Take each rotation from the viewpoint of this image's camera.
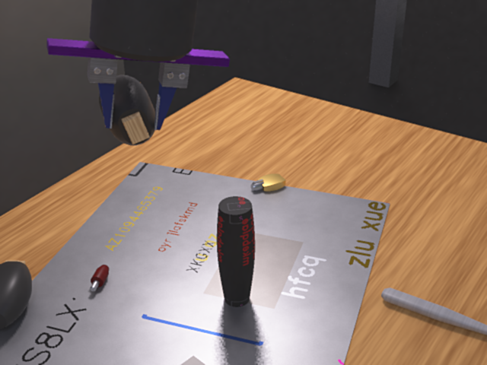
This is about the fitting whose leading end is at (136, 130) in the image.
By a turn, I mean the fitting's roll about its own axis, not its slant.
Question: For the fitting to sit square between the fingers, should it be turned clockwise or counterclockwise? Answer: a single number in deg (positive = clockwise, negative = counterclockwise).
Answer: +27

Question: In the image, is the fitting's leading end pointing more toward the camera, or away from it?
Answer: Toward
